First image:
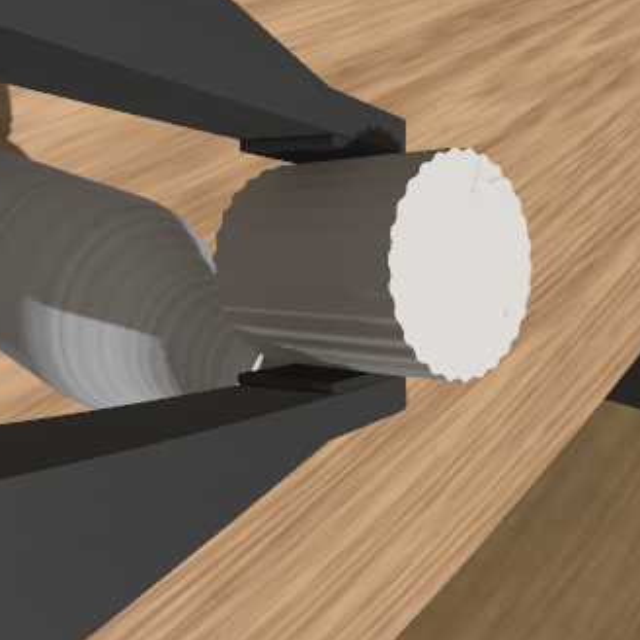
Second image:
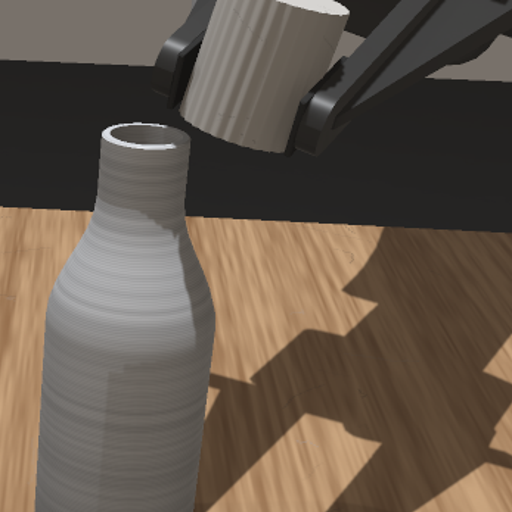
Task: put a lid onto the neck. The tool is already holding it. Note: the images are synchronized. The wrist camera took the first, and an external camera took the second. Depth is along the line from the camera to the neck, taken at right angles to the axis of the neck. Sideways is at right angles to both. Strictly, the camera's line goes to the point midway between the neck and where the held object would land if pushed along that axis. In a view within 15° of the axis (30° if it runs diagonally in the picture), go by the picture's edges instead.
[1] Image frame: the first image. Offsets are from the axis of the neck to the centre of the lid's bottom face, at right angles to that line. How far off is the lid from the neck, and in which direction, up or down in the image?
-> 15.8 mm up
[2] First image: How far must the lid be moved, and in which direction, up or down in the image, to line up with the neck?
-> 15.8 mm down
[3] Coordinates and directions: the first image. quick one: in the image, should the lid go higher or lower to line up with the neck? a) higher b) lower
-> b
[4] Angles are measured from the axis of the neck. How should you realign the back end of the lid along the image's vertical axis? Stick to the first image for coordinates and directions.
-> Tilt it down
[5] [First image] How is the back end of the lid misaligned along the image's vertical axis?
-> Tilted up
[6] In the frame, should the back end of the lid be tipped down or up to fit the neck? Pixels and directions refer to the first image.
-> down
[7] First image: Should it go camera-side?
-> No.
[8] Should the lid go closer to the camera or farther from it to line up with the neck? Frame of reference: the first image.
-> Farther
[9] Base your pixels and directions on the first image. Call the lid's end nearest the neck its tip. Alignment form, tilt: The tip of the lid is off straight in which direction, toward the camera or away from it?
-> The tip is off straight by 8.2° away from the camera.
